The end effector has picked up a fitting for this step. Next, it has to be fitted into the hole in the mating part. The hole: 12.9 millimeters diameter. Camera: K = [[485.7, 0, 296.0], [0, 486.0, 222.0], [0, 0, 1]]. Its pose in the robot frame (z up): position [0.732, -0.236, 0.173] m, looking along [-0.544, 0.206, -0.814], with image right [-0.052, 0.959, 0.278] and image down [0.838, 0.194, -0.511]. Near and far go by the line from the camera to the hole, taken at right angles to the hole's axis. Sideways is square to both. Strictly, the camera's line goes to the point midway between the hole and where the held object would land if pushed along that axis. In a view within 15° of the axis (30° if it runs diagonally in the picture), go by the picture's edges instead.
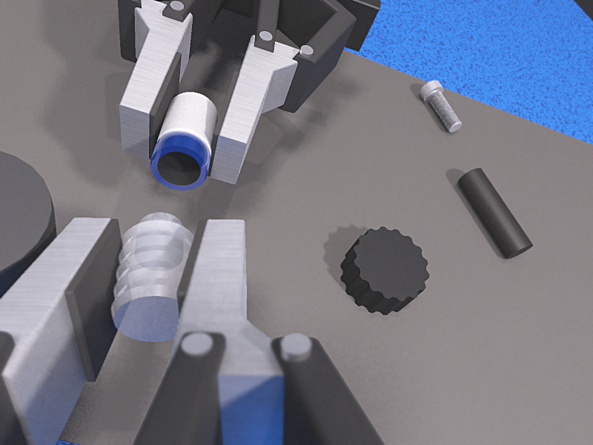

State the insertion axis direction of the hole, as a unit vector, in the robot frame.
[-0.97, 0.00, -0.23]

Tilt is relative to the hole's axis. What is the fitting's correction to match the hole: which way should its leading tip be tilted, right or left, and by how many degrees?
Right, 7 degrees

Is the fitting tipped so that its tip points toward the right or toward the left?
Its tip points toward the left.

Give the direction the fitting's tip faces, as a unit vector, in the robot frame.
[-0.96, -0.13, -0.26]

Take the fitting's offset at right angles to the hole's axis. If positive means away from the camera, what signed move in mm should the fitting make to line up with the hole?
+1 mm

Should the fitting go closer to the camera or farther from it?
Farther

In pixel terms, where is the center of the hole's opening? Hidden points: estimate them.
(179, 169)

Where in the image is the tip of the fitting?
(161, 227)

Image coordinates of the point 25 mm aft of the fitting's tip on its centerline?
(155, 306)

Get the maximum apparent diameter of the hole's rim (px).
44 px

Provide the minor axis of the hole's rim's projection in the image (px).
33 px

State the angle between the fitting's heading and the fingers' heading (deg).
17°

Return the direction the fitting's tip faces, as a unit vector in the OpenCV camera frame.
[-0.15, -0.69, 0.71]

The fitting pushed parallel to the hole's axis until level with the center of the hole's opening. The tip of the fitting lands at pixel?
(177, 164)

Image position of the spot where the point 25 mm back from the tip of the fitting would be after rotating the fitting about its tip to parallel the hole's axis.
(140, 307)

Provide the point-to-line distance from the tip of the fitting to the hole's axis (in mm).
2 mm
